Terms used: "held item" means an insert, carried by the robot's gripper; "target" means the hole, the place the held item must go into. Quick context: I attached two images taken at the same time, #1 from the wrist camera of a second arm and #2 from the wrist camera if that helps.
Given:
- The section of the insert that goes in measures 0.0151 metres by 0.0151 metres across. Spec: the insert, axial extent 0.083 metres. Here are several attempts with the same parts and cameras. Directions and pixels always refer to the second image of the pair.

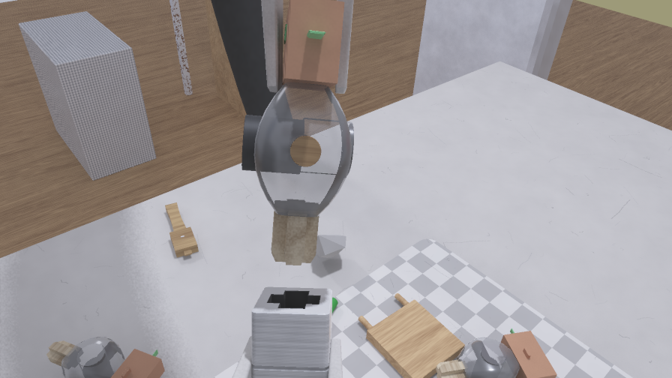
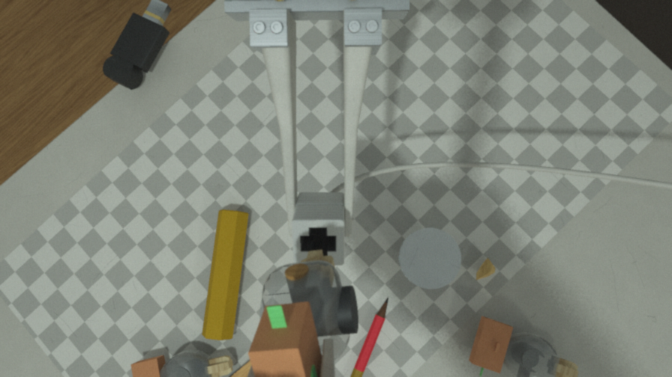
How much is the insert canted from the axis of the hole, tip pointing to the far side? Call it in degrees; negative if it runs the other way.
-1
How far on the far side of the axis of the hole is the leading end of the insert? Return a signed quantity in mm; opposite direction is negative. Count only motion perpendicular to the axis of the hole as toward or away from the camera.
2.0
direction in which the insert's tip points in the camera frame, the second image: [0.09, -0.39, 0.92]

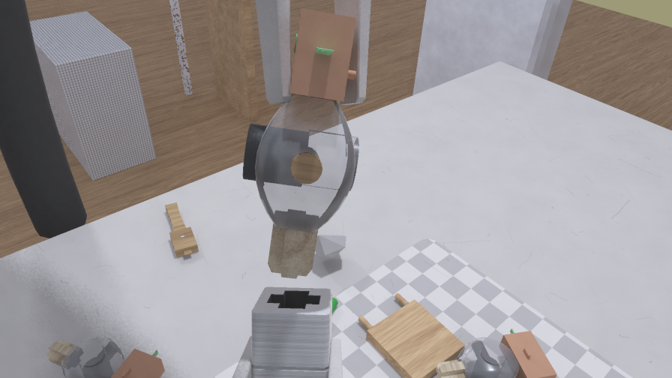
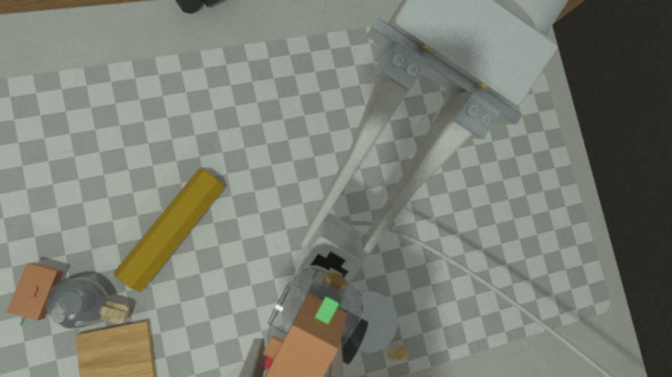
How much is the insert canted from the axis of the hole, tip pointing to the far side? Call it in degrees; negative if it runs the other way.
5
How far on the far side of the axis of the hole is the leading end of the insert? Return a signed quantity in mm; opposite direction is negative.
1.3
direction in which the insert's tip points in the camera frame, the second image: [0.15, -0.21, 0.97]

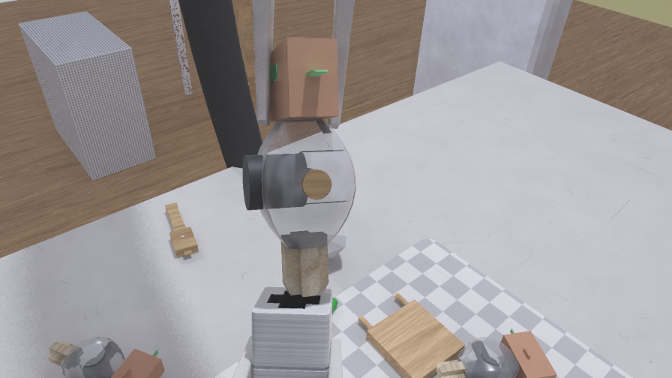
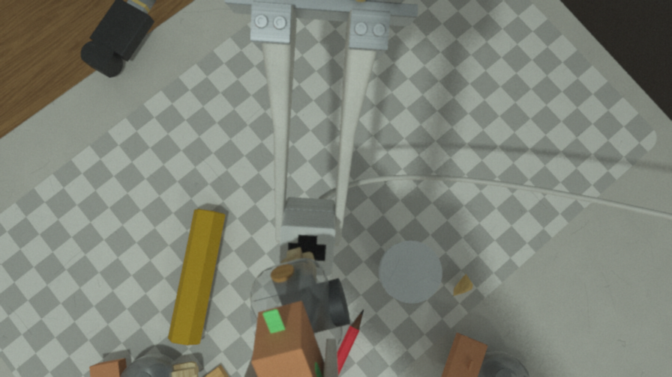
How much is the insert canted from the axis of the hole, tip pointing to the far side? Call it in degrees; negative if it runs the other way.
-2
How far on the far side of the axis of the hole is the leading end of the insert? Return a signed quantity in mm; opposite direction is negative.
3.4
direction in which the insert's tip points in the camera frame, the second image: [-0.06, -0.41, 0.91]
